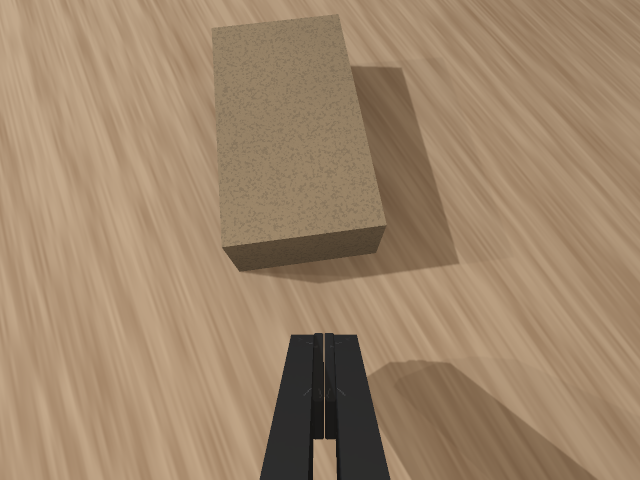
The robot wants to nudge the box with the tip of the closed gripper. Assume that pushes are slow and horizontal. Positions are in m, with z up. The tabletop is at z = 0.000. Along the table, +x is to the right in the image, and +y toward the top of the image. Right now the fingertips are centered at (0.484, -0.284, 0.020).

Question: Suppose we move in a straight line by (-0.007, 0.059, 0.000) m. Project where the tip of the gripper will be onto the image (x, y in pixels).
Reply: (302, 163)

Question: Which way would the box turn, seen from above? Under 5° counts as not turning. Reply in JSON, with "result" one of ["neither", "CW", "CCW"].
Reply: {"result": "neither"}

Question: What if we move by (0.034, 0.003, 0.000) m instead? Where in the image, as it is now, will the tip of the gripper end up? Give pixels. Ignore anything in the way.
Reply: (450, 341)
